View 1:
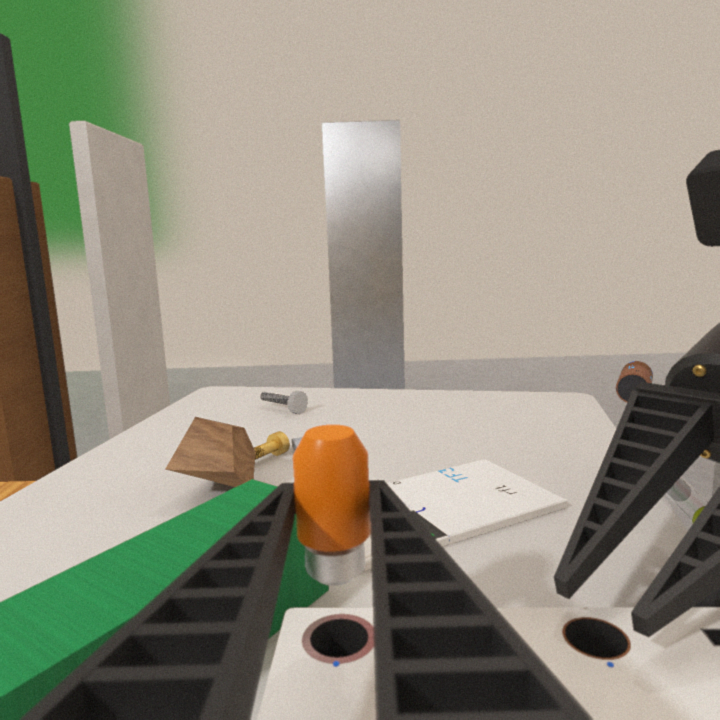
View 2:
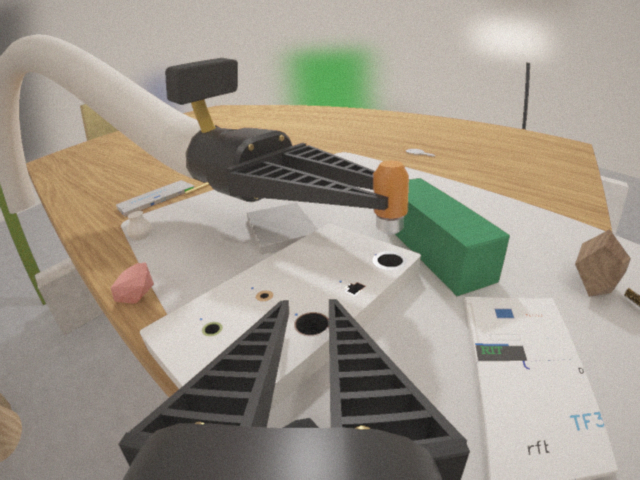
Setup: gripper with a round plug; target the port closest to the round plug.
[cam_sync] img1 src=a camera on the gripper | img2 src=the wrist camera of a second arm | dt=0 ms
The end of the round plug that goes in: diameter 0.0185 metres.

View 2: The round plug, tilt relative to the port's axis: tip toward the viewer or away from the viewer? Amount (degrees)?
0.0°

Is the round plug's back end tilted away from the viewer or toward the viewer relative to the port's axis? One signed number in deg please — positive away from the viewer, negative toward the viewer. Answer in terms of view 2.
0.0

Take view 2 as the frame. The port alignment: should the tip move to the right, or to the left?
right

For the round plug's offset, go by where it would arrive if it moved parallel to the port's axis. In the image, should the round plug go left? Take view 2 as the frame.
No
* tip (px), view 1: (336, 573)
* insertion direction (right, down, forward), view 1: [0.03, 0.98, 0.21]
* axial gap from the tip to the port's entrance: 24 mm
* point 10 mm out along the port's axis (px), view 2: (390, 248)
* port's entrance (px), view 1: (339, 637)
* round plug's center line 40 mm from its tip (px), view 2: (391, 173)
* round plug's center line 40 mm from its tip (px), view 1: (330, 451)
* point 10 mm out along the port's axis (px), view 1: (338, 609)
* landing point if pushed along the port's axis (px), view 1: (339, 640)
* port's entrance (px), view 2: (390, 260)
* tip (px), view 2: (389, 229)
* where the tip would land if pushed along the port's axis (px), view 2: (388, 259)
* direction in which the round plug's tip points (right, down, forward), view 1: [0.03, 0.98, 0.21]

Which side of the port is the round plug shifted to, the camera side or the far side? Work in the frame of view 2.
The far side, 1 mm.
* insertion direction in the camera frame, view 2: [0.05, 0.89, 0.46]
